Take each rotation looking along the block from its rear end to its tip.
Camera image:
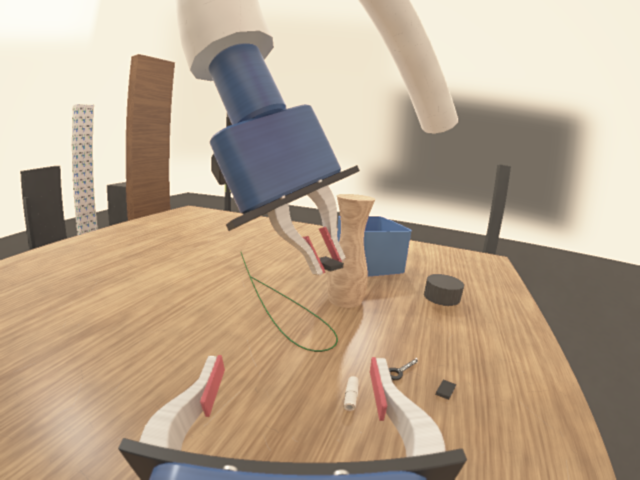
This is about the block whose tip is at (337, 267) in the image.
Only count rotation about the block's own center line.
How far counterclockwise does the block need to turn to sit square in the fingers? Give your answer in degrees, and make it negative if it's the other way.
-19
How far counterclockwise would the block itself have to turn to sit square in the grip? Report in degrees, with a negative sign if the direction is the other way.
-19
